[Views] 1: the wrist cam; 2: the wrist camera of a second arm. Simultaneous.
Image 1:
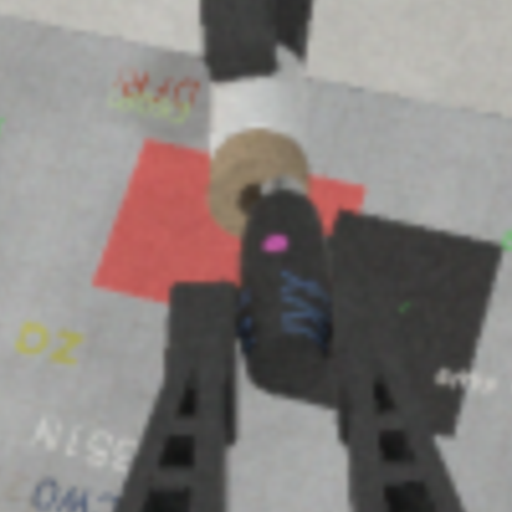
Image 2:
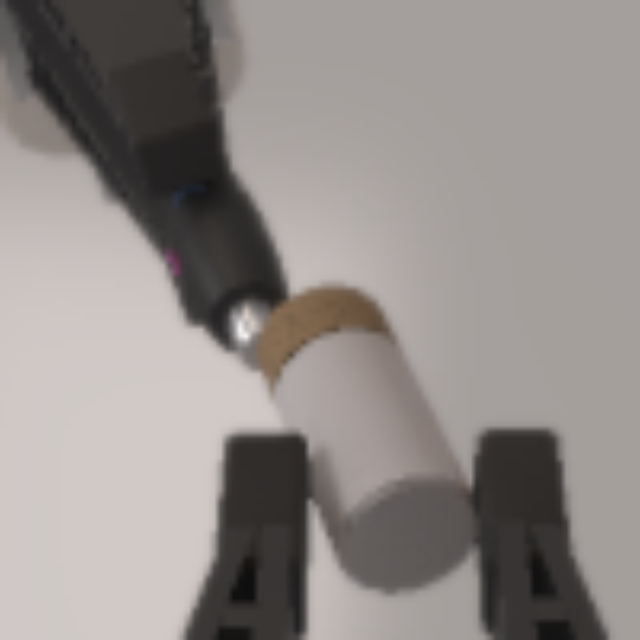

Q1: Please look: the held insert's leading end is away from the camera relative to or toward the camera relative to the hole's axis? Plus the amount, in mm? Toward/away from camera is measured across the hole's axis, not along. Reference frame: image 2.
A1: away, 2.3 mm
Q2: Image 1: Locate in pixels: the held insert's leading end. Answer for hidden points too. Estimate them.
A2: x=283, y=191
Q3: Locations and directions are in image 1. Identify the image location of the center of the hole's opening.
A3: x=259, y=201
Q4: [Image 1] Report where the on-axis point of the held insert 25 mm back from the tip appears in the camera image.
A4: x=285, y=334
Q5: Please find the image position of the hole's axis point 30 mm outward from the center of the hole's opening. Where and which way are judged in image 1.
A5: x=258, y=370
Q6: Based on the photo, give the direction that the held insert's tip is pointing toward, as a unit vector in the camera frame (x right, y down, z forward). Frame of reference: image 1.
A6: [-0.05, -0.61, 0.79]
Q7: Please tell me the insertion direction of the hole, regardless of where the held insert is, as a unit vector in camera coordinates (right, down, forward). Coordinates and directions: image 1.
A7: [-0.05, -0.61, 0.79]
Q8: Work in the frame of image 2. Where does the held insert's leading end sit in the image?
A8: x=263, y=351
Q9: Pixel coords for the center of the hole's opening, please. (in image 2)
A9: x=322, y=342
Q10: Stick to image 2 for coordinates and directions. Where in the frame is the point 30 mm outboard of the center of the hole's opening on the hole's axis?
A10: x=247, y=174
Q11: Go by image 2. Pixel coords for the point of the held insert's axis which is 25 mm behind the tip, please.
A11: x=206, y=212
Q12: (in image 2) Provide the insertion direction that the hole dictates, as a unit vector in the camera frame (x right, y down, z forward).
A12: [0.30, 0.61, -0.73]
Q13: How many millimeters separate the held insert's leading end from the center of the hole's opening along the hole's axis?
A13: 5.1 mm
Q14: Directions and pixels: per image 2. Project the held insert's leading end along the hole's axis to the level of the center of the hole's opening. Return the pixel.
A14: x=276, y=383
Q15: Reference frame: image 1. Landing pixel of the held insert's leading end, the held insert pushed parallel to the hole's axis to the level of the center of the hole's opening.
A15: x=282, y=166
